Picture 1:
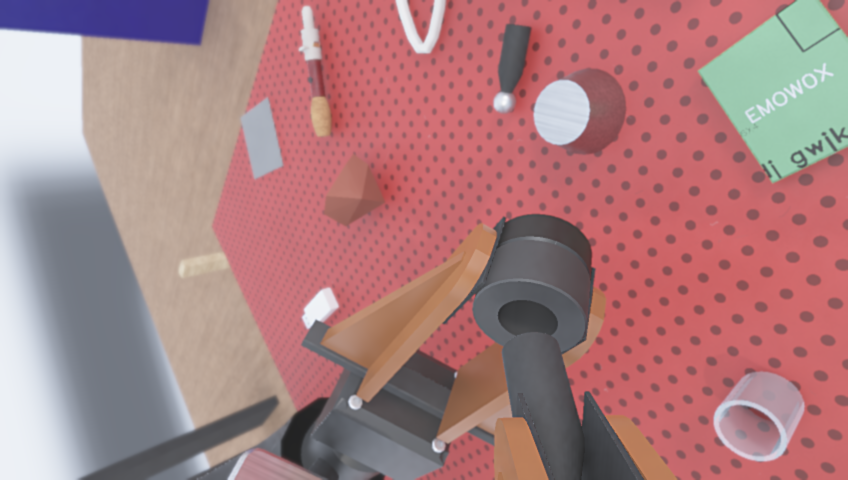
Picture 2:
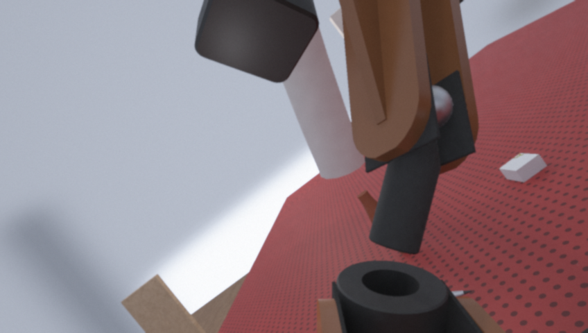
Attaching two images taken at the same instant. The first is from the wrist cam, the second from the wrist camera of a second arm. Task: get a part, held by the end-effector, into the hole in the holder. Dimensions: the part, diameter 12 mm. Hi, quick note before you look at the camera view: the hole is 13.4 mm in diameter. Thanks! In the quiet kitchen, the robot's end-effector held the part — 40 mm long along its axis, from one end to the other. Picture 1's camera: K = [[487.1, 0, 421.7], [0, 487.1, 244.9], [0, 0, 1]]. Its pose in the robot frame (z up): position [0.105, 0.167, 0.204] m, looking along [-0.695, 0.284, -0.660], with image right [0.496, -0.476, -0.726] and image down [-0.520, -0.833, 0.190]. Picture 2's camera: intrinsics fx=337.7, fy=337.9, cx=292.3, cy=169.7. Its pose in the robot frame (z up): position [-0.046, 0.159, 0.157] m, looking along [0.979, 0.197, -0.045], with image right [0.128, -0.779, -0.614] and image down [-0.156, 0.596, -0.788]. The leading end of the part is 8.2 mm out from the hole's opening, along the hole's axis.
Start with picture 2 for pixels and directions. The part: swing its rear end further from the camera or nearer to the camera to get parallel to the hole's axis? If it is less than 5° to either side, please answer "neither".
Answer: nearer

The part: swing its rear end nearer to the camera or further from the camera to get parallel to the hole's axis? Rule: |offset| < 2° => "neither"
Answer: nearer

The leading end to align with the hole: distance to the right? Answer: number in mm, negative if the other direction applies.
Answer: 0

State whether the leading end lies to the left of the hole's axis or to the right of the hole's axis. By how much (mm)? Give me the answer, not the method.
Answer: 0 mm

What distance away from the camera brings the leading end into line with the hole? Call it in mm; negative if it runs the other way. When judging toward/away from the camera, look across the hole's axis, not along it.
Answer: -2

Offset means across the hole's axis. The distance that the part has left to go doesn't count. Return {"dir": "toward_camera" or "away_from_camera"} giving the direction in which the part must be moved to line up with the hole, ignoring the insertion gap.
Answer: {"dir": "toward_camera"}

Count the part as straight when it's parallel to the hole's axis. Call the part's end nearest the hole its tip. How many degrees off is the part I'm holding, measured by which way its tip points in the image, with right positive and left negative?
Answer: -12.5°

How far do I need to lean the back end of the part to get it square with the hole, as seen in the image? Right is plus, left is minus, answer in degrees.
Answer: -12.5°

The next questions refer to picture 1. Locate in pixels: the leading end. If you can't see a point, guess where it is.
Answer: [529, 348]

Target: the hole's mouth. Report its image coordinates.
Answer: [527, 320]

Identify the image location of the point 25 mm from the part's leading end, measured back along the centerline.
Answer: [556, 467]

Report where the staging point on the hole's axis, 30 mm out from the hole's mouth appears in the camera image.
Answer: [503, 446]

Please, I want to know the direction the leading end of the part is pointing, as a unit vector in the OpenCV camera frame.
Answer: [-0.02, -0.66, 0.75]

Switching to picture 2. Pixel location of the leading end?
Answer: [392, 246]

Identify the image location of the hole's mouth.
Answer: [390, 281]

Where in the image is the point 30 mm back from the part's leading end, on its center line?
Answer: [423, 125]

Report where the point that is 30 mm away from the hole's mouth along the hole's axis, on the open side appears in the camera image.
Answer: [392, 157]

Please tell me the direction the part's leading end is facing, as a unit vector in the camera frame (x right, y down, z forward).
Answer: [-0.25, 0.97, 0.00]

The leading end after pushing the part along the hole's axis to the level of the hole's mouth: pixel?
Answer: [392, 278]

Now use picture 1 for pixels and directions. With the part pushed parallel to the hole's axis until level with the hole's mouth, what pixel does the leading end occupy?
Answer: [535, 318]
